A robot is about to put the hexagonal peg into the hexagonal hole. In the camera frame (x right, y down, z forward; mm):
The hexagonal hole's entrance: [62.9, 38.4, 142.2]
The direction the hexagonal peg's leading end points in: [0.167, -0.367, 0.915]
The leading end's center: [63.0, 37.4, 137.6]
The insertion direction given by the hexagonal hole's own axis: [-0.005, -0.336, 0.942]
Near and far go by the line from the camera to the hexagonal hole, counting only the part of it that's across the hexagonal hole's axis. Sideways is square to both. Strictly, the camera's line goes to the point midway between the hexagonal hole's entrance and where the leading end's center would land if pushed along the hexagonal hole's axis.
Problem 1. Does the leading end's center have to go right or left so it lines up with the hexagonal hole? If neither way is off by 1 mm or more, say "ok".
Left
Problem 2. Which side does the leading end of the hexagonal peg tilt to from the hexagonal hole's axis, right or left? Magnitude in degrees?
Right, 9°
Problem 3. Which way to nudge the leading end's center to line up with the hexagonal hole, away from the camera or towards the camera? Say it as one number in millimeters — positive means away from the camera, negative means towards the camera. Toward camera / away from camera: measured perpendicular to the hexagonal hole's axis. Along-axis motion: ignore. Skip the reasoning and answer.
1.9
